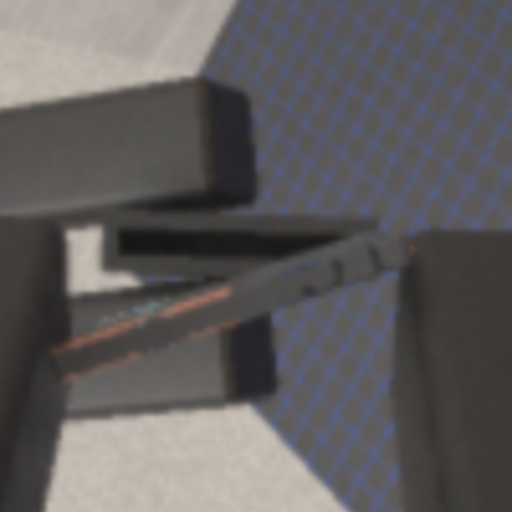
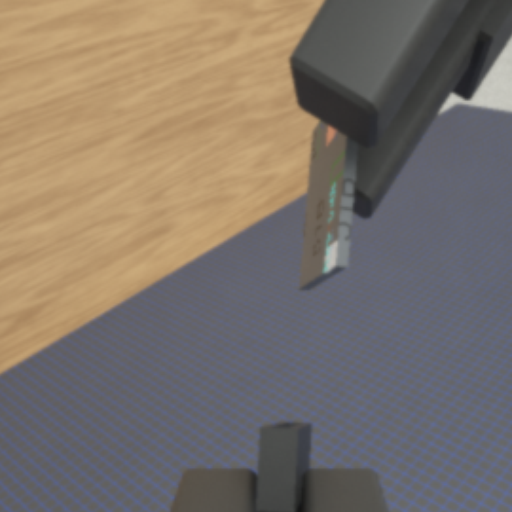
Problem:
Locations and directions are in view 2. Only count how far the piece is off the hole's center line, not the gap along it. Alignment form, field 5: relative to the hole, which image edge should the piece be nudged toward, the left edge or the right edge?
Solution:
Left edge
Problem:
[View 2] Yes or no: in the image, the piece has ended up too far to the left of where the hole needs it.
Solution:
No
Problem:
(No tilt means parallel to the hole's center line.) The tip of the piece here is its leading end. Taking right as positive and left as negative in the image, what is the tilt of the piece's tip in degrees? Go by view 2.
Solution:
-2°
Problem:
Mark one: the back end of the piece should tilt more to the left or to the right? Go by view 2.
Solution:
left
